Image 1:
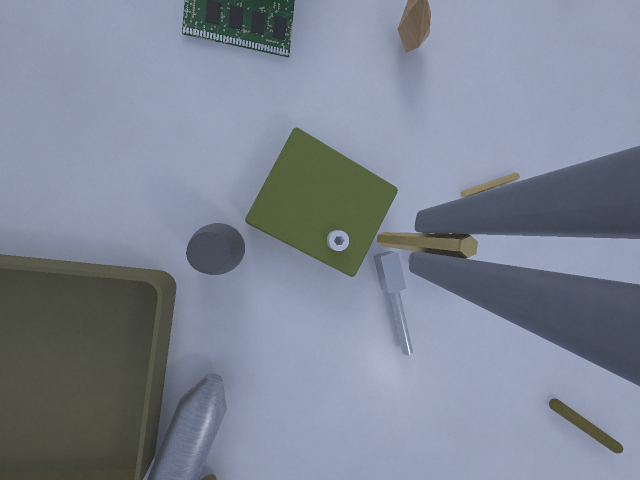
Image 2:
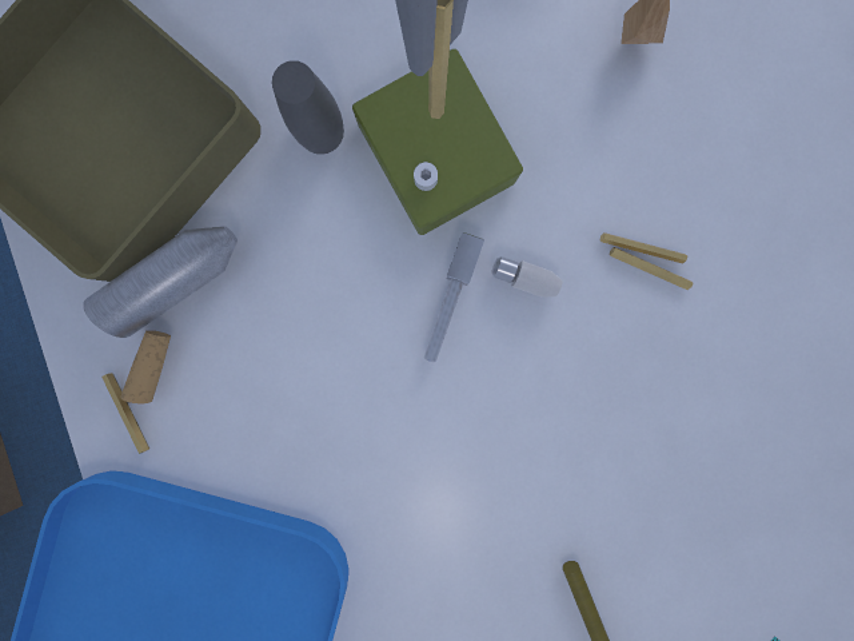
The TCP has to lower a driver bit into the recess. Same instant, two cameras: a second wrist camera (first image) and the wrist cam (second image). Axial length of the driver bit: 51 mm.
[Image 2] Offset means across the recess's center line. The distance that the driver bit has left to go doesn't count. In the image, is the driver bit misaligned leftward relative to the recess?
No
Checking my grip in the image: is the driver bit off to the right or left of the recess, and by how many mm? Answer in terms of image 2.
Right, 4.2 mm
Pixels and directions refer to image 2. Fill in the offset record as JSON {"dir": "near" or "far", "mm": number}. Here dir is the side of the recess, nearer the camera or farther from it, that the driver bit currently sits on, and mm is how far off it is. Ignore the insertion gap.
{"dir": "far", "mm": 1.0}
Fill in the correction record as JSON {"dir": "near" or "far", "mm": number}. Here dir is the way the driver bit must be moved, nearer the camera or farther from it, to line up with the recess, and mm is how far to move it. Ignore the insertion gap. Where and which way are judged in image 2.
{"dir": "near", "mm": 1.0}
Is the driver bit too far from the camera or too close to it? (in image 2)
Too far from the camera, by 1.0 mm.
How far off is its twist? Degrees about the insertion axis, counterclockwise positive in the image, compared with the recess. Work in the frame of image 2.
+20
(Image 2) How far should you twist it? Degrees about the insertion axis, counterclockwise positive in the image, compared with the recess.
-20
